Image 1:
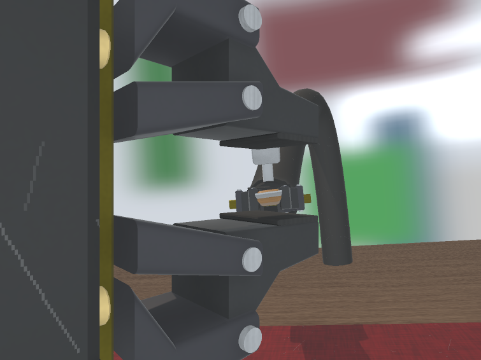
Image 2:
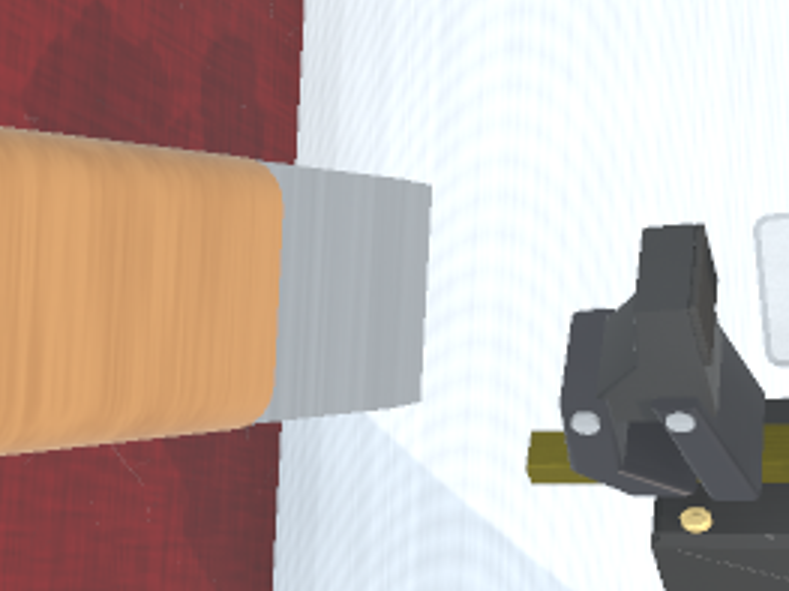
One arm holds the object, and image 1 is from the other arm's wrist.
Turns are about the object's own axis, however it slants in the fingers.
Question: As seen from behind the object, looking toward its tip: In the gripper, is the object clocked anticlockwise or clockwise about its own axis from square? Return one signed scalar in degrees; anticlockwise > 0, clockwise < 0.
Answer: -3
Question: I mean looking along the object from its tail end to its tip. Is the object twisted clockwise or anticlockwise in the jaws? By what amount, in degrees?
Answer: 3° clockwise
